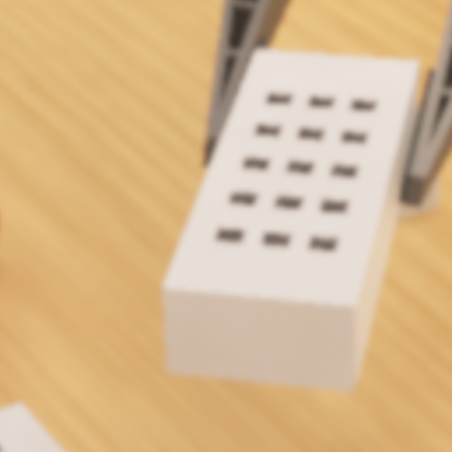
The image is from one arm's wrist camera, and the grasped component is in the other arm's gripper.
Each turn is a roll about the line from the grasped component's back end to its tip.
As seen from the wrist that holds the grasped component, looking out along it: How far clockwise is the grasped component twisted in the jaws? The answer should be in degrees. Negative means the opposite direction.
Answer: 7
